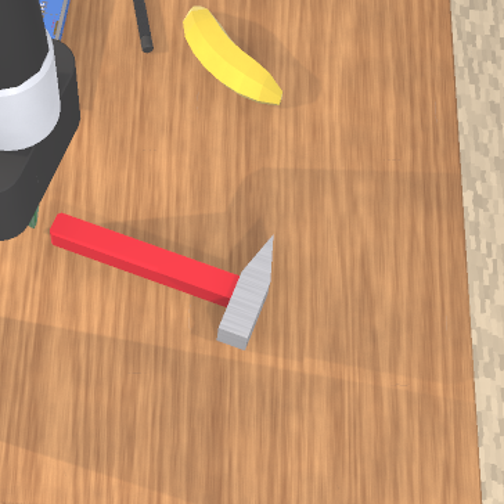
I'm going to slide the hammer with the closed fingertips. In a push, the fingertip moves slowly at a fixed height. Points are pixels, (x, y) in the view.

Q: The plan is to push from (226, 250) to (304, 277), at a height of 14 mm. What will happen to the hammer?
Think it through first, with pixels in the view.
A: In the view, it goes mostly right.
The center of mass is at (237, 295).
The push's line passes above the center of mass.
Pushing right, above the center of mass, turns it clockwise.
Answer: It slides, and turns clockwise by about 40° (seen from above).
